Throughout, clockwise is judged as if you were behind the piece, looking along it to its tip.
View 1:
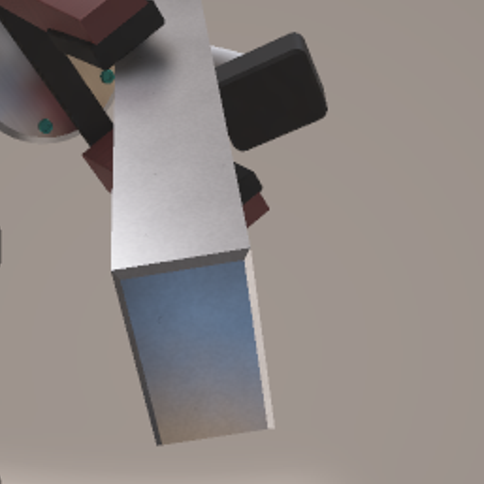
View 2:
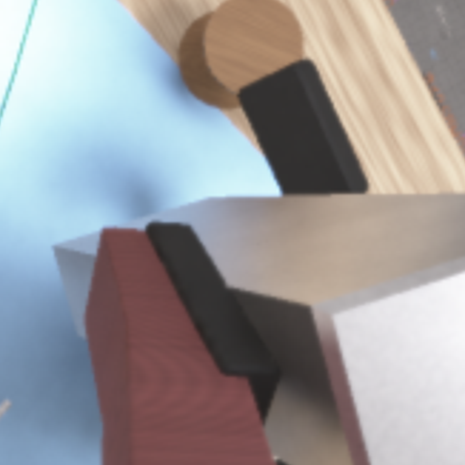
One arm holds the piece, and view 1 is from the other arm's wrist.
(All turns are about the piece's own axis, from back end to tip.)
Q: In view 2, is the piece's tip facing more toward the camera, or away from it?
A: away
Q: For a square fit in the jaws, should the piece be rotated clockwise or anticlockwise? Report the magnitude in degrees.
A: 21° clockwise
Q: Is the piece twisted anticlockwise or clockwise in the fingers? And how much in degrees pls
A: 21° anticlockwise
